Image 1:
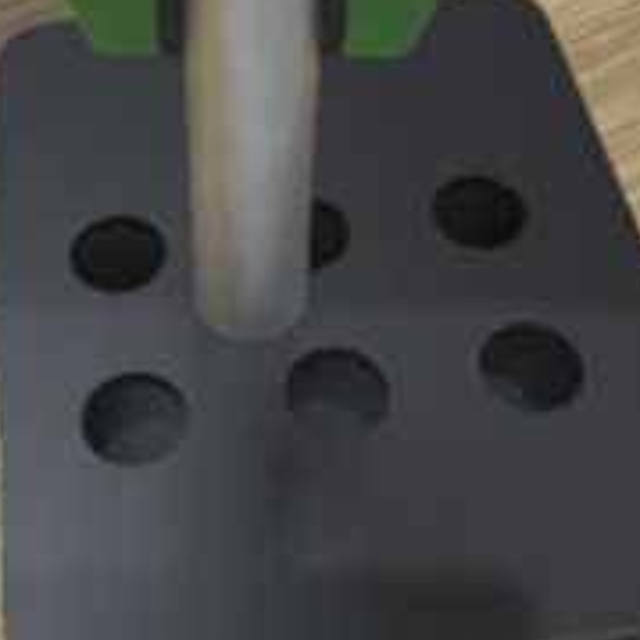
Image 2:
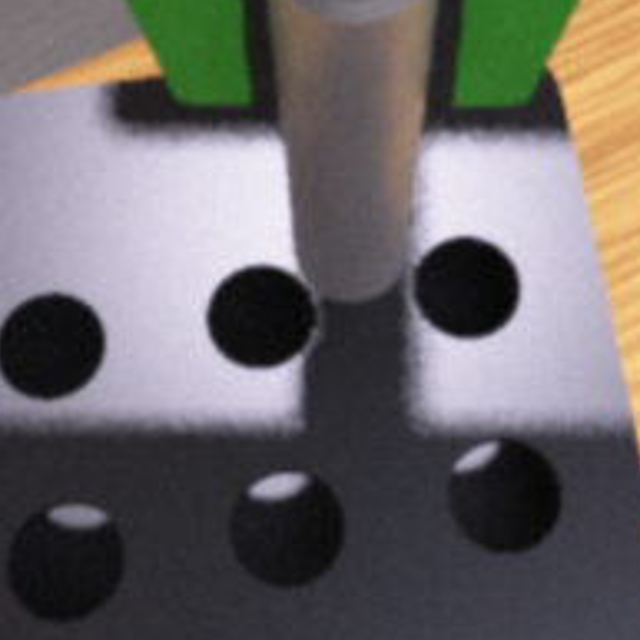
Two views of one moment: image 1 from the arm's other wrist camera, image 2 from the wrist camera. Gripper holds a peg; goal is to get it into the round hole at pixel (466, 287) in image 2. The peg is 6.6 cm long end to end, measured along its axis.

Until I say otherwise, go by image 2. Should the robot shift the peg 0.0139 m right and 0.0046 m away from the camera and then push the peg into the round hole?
Yes. It's already straight, so go ahead.
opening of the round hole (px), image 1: (134, 418)
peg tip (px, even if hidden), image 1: (250, 299)
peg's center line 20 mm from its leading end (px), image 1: (251, 189)
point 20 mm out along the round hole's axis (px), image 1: (123, 328)
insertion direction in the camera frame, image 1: [-0.01, 0.68, 0.73]
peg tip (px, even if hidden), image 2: (350, 250)
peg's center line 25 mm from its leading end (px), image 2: (351, 163)
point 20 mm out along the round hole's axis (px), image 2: (480, 234)
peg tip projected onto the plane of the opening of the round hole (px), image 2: (350, 307)
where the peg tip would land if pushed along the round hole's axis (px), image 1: (249, 399)

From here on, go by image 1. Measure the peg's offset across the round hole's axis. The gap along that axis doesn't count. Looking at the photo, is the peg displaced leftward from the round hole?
No
